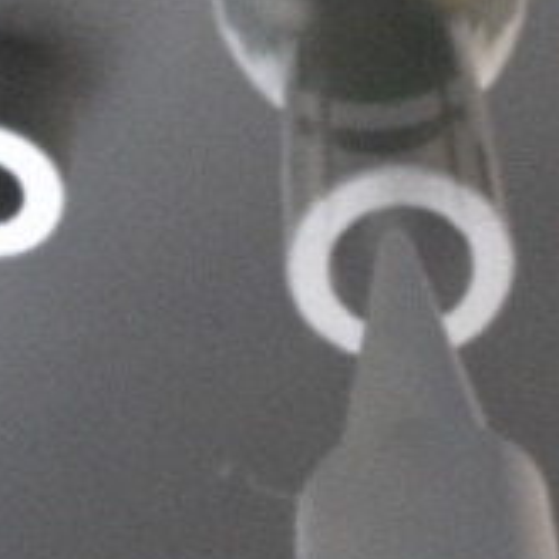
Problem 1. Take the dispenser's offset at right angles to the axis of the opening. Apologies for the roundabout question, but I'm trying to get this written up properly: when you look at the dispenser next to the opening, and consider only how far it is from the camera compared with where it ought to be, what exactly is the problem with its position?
It's too close to the camera
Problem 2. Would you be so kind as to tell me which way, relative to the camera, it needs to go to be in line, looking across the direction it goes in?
Away from the camera
